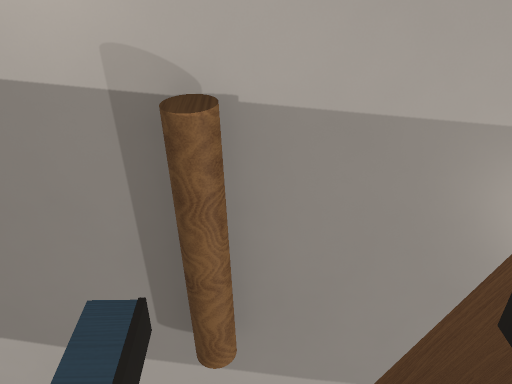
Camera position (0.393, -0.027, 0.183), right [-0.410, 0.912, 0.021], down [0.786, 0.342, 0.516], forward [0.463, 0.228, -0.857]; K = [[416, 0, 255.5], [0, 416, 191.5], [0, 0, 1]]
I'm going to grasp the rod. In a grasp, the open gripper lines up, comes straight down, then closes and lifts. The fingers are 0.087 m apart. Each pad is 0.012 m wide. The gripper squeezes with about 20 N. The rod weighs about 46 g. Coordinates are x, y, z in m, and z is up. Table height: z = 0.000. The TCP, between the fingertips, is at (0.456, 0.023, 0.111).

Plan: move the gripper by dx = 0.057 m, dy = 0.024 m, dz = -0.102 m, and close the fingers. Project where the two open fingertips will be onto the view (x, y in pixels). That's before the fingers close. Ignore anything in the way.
(199, 248) and (363, 246)

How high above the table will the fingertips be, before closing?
0.009 m

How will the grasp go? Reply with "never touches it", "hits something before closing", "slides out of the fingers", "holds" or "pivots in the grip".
hits something before closing
